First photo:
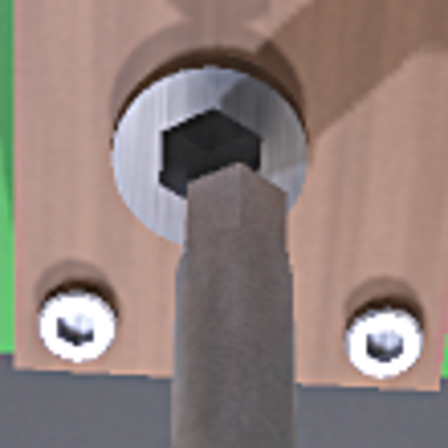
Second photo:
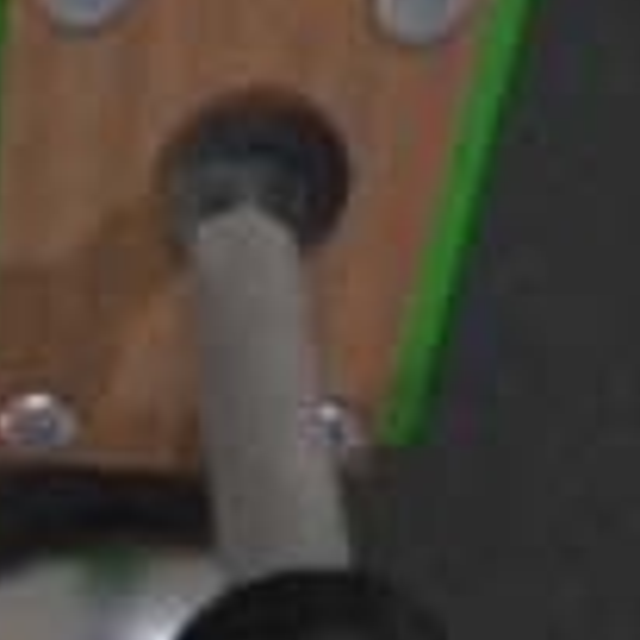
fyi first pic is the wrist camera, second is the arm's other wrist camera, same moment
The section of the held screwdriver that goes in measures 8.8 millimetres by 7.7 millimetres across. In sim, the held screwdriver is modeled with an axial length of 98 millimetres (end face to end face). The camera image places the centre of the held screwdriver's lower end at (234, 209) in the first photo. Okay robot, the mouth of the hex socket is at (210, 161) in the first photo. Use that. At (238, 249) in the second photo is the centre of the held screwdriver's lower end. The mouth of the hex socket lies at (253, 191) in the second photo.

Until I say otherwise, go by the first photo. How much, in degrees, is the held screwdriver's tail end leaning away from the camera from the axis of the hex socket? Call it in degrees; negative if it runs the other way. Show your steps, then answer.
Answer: If it were straight, the held screwdriver would be seen about 28° from end-on
It's seen about 31° from end-on
Its tail end leans 31 - 28 = 3° farther from the camera, so its tip points closer to the camera
Final answer: 3
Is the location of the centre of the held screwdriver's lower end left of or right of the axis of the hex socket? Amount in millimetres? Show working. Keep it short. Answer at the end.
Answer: Tip at (234, 209), hex socket at (210, 161)
Gap along the axis ≈ 7.9 mm
Pushed straight in, it lands at (233, 161)
Its miss has a component of 23.5 px right
Scale that way ≈ 12.4 px/mm
Offset = 23.5 / 12.4 = 1.9 mm
Final answer: 1.9 mm right
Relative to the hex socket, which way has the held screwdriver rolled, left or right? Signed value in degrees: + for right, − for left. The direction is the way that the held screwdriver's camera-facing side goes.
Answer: 2
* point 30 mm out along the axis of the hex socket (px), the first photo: (208, 360)
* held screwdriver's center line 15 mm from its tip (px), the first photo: (234, 316)
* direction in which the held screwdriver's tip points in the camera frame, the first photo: [0.00, -0.71, 0.70]
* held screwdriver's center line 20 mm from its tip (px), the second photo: (260, 401)
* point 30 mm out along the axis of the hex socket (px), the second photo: (286, 427)
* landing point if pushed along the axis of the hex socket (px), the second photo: (230, 191)
